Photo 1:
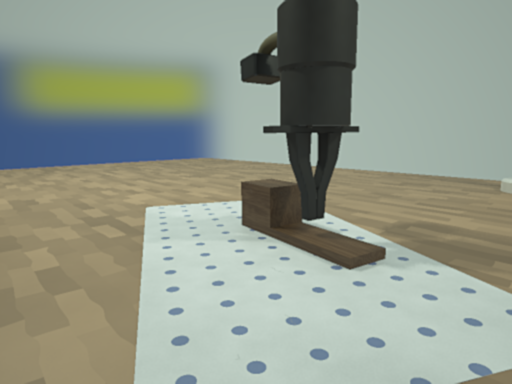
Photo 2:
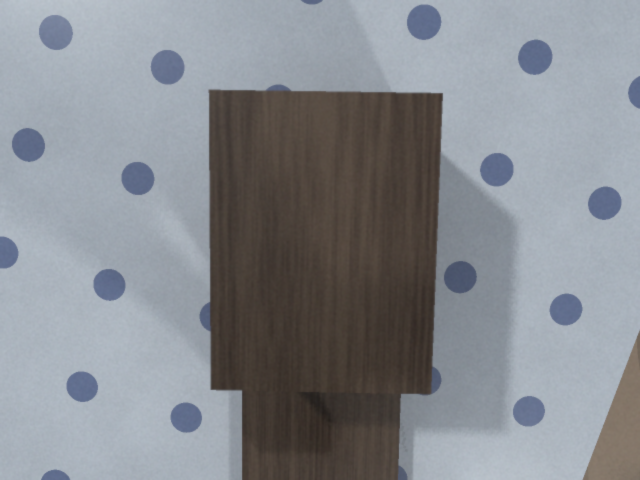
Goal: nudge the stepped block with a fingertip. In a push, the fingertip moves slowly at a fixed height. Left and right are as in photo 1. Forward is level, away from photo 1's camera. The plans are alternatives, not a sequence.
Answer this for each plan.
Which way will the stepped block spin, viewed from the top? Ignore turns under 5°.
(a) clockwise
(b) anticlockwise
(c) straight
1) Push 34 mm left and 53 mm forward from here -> c
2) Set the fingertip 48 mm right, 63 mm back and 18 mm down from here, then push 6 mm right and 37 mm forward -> b
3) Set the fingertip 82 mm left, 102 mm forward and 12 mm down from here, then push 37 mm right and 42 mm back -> c
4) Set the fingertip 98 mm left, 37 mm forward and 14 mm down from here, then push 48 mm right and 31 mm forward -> a
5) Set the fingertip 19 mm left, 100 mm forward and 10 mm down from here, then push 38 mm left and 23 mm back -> b
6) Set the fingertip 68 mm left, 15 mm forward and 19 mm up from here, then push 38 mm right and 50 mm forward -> a
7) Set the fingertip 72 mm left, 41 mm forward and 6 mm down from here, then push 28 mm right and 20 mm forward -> a
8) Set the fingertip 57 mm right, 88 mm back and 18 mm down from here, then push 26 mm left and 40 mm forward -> c
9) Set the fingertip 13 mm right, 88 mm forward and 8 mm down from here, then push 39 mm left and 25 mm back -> b
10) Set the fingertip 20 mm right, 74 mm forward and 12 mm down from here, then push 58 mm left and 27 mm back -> b
